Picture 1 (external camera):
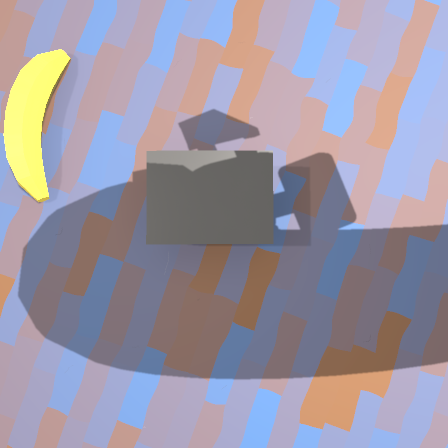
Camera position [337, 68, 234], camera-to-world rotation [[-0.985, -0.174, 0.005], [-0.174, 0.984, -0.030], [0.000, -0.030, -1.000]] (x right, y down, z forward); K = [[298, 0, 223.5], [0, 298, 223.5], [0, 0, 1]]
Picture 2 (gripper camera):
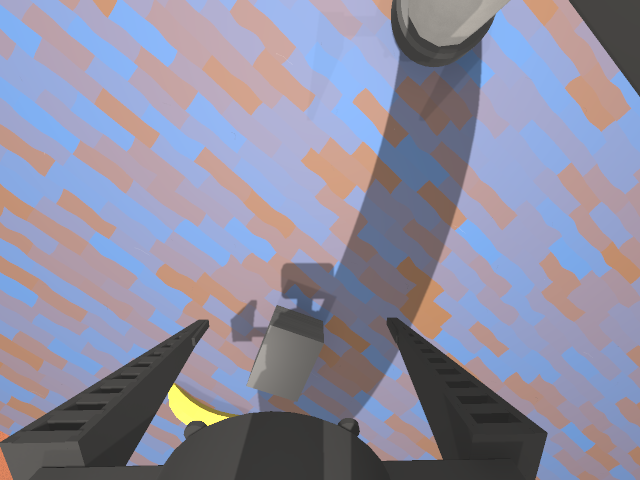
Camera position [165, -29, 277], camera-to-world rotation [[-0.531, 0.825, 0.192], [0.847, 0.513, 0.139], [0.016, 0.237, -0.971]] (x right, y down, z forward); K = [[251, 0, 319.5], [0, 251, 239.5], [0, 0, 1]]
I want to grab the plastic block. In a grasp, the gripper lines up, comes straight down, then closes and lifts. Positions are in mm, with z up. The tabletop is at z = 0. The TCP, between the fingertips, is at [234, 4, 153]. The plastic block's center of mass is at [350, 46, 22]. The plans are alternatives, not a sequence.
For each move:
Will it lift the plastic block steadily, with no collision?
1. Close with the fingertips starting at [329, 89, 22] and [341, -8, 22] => Yes.
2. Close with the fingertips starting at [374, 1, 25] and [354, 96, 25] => Yes.
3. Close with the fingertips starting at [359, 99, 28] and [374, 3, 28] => Yes.
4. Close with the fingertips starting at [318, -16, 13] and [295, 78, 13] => No.
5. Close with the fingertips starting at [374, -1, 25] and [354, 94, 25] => Yes.
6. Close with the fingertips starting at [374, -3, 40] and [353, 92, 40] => Yes.
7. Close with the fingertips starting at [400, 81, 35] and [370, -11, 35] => No.
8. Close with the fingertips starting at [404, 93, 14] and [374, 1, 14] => No.
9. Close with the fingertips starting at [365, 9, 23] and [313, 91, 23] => Yes.
